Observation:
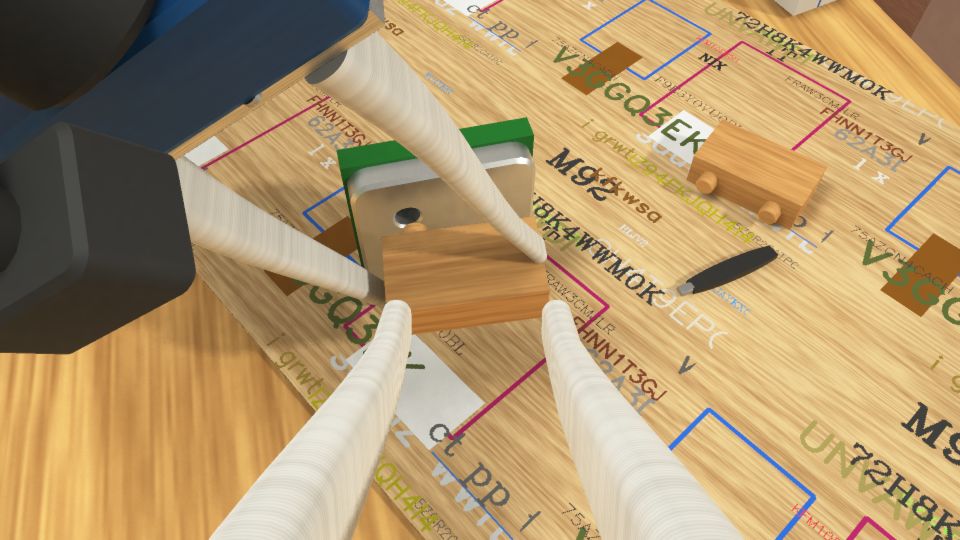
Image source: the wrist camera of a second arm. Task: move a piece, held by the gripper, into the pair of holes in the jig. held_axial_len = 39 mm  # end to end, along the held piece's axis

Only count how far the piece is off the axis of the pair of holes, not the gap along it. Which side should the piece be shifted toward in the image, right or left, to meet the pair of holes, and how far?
Left, 1.8 mm
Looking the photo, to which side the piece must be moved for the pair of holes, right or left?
Left
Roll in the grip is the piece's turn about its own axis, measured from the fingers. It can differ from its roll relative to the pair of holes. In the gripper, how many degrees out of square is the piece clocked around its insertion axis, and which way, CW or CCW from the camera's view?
30° CW
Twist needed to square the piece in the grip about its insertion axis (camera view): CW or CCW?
CCW
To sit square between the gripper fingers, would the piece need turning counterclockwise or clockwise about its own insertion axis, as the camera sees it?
Counterclockwise
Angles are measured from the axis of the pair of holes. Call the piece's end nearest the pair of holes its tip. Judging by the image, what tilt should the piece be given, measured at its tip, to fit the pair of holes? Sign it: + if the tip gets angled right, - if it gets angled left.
-7°
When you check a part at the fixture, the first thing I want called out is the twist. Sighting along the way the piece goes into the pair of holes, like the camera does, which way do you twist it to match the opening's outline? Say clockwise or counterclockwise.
clockwise
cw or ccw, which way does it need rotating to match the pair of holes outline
cw
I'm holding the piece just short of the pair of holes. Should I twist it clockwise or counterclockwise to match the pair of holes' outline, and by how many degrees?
Clockwise, 3 degrees.
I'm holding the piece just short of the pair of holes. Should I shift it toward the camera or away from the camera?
I should shift it away from the camera.
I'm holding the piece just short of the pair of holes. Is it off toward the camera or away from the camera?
It's off toward the camera.
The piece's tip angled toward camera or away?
toward
